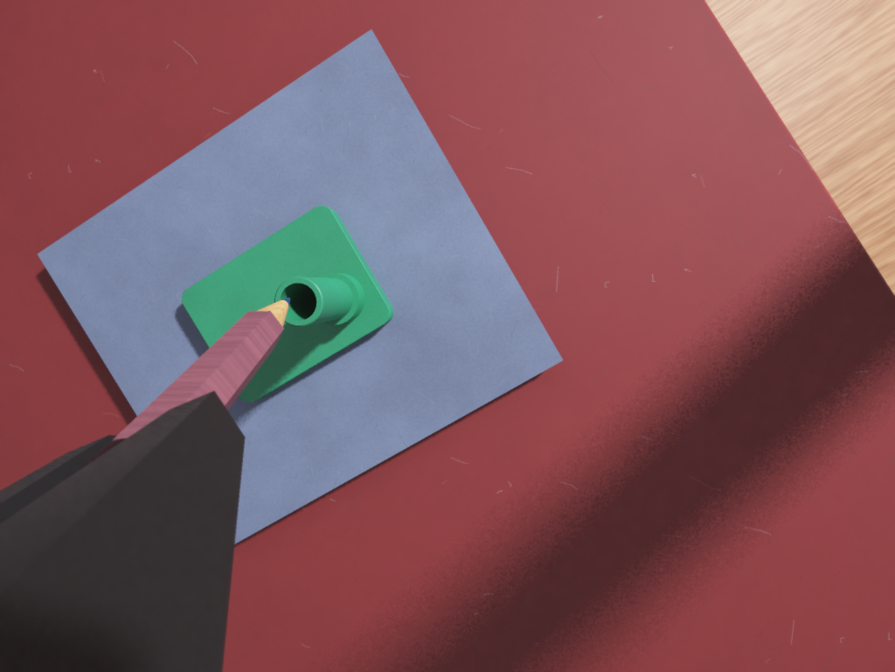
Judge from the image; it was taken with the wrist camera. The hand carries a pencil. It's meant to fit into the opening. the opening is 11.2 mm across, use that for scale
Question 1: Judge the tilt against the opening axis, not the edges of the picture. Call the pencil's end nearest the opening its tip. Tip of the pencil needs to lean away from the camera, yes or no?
No
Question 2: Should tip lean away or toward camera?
toward
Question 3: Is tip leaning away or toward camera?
away
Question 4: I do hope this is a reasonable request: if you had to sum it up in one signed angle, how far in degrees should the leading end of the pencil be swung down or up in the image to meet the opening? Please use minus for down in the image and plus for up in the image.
-16°
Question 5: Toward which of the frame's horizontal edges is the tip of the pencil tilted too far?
Toward the top edge
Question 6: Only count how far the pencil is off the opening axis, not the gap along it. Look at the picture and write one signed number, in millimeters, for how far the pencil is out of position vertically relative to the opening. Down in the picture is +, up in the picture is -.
-1 mm
